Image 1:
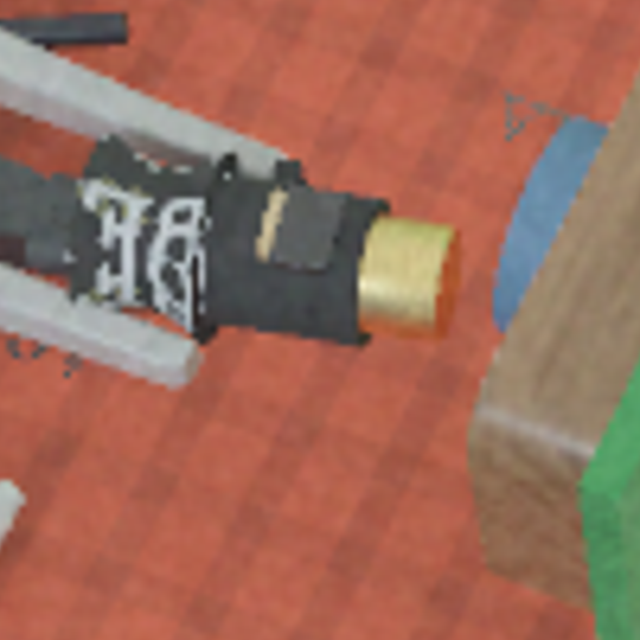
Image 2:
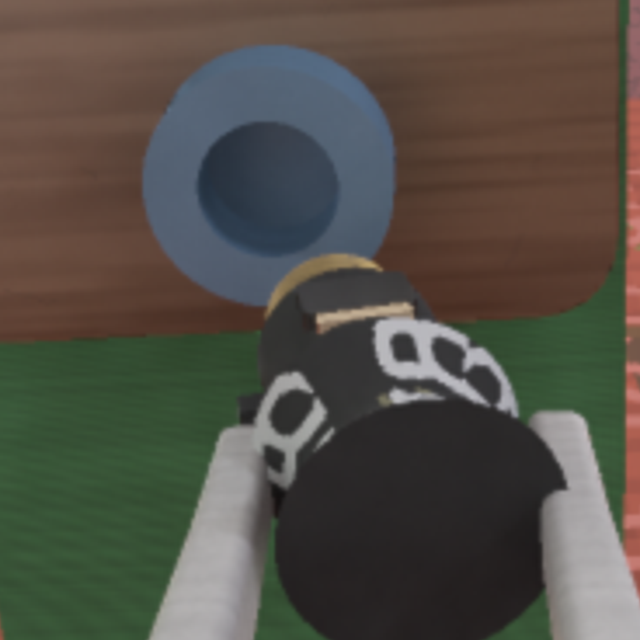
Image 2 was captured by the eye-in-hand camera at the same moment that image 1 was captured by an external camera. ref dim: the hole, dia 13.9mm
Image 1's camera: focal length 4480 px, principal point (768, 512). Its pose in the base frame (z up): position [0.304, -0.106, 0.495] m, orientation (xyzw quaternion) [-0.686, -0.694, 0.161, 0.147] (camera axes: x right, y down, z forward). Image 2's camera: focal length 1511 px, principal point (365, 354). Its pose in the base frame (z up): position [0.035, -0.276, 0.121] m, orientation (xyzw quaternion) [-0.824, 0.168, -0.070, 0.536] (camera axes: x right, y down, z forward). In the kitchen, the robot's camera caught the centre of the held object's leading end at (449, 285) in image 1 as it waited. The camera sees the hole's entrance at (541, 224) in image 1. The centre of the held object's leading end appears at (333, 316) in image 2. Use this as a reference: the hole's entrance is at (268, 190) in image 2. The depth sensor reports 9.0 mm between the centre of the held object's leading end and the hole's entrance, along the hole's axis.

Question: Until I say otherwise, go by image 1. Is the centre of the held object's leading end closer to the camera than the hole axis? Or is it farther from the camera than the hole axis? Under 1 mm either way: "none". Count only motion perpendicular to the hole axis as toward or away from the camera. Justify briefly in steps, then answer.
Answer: Image 1: tip at (449, 285), hole at (541, 224)
Image 2: tip at (333, 316), hole at (268, 190)
Let g be the gap along the axis, d the offset away from image 1's camera, and s the offset downward in image 1
s ≈ 9.6 mm
In image 1 it looks 7.1 mm out along the axis: 0.97 g - 0.25 d = 7.1
In image 2 it looks 9.6 mm out along the axis: 0.33 g + 0.94 d + 0.08 s = 9.6
Solving: g = 8.9 mm, d = 6.3 mm
Final answer: Farther
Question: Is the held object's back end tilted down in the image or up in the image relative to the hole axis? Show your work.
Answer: Tip at (449, 285)
30 mm back along its center line: (182, 243)
If it were straight, that would be at (202, 192)
The difference has a component of 54.2 px down in the image
At about 9.11 px/mm, that's 54.2 / 9.11 = 5.9 mm
Its back end leans asin(5.9 / 30) = 11° that way, so its tip points up in the image
Final answer: Down
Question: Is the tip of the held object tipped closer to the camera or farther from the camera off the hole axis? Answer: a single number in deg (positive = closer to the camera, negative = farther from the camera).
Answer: -4
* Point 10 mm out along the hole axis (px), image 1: (456, 193)
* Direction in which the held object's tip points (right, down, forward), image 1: [0.98, 0.16, -0.11]
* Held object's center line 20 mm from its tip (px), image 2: (372, 410)
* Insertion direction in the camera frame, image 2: [0.03, -0.42, 0.91]
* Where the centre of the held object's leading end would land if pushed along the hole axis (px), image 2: (337, 280)
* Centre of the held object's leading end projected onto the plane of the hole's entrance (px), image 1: (523, 313)
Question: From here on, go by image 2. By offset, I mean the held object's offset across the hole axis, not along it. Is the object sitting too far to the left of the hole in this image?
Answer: No
